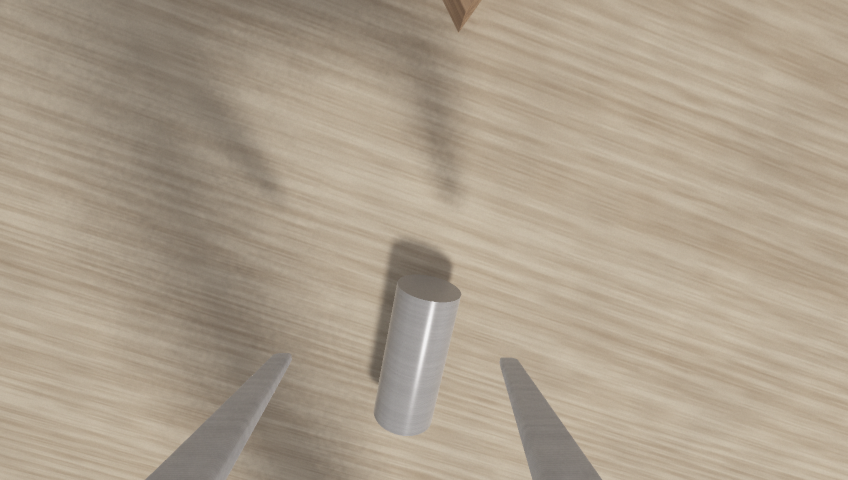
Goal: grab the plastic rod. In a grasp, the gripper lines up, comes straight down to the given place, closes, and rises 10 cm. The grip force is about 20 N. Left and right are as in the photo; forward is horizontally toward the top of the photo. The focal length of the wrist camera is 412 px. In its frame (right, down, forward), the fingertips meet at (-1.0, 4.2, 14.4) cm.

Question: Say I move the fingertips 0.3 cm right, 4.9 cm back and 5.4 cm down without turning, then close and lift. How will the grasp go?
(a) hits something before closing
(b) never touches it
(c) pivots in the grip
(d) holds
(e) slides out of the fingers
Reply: d

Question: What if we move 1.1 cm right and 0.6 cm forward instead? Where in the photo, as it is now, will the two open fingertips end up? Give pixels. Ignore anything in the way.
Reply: (322, 341) and (533, 345)

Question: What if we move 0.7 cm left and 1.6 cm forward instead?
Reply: (266, 315) and (480, 319)

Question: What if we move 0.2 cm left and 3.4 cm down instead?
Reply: (311, 314) and (481, 317)

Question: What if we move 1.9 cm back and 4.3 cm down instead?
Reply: (324, 343) and (482, 346)
